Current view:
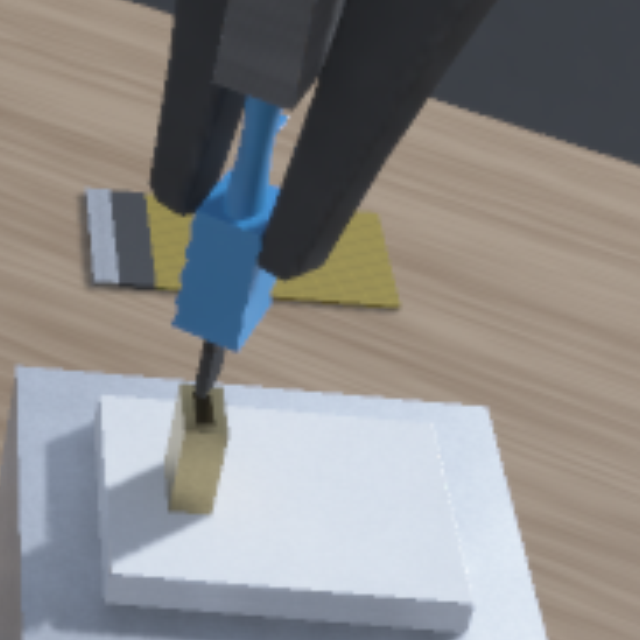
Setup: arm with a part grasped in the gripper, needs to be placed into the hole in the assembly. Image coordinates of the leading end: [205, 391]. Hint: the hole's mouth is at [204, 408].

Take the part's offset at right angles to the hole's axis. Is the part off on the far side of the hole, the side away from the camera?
Yes
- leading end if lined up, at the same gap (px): [205, 402]
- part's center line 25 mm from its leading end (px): [241, 215]
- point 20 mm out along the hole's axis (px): [232, 269]

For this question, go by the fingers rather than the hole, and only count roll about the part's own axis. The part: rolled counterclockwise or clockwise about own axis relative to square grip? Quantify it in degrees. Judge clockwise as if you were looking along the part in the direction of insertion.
Can't tell exactly from this view: probably between 4° counterclockwise and 35° counterclockwise. I'd look again from closer, or from another side.

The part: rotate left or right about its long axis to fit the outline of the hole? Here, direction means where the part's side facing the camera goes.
right
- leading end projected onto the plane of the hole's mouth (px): [204, 397]

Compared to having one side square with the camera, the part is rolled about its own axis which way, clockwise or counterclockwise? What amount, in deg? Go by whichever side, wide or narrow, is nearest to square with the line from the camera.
Unclear from this view: somewhere between 36° clockwise and 5° clockwise. I'd look again from closer, or from another side.
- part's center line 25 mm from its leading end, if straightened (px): [241, 215]

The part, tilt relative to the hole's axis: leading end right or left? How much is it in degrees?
0°

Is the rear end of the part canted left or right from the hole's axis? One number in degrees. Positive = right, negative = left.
0
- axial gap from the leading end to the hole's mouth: 1.0 mm
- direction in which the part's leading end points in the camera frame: [-0.11, 0.85, 0.51]
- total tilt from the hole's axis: 0°
